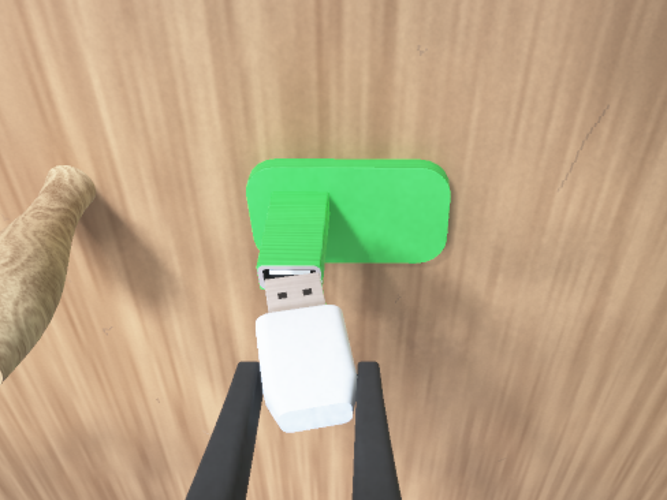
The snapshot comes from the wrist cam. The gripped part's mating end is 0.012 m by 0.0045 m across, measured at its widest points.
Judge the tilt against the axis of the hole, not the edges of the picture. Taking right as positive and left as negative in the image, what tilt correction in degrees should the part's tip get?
12.7°

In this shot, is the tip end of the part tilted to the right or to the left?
It's tilted to the left.

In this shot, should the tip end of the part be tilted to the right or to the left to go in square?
It should be tilted to the right.

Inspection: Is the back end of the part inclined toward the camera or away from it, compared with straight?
The back end is inclined 2.1° away from the camera.

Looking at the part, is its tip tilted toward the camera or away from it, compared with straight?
toward

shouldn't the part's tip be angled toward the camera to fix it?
no

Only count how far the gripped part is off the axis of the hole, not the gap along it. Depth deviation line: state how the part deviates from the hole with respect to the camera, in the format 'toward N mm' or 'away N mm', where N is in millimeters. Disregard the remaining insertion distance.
toward 7.3 mm

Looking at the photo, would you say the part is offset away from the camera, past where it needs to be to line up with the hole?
No

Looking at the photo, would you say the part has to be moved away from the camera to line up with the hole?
Yes

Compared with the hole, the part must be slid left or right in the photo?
Left

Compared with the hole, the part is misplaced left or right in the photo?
Right

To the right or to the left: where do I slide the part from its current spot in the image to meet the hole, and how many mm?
To the left, 0.8 mm
